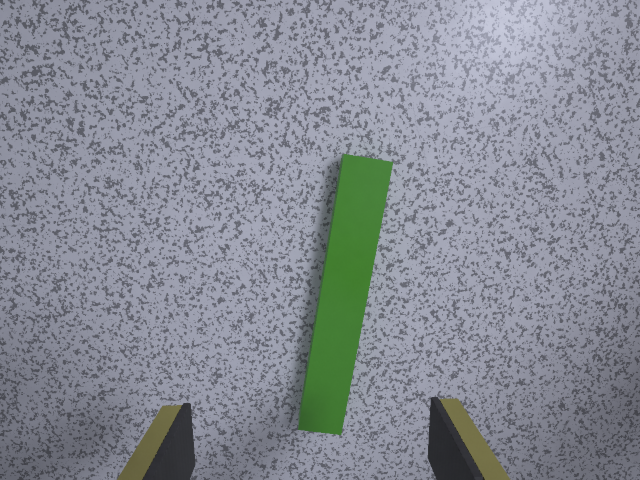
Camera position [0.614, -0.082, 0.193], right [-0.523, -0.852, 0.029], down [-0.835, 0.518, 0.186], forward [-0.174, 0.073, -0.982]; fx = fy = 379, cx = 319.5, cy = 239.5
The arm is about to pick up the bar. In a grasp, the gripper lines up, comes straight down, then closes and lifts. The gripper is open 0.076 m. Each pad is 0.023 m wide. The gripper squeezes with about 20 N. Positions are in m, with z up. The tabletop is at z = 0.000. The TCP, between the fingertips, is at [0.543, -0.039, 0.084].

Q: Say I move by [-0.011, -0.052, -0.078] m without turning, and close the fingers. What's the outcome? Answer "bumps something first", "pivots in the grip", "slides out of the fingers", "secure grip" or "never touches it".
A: bumps something first

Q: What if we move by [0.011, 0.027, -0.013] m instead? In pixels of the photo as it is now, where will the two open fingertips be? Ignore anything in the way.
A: [122, 421] and [336, 415]
